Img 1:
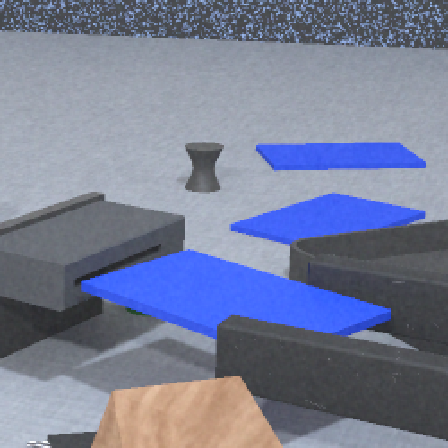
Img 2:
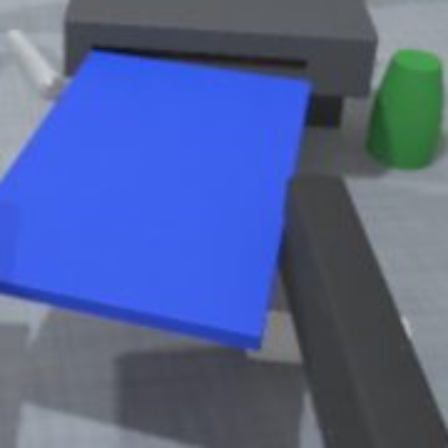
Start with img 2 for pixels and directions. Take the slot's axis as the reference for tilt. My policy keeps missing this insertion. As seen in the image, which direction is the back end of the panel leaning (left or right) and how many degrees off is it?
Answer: Left, 11 degrees
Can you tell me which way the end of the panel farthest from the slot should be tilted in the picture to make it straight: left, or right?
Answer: Right
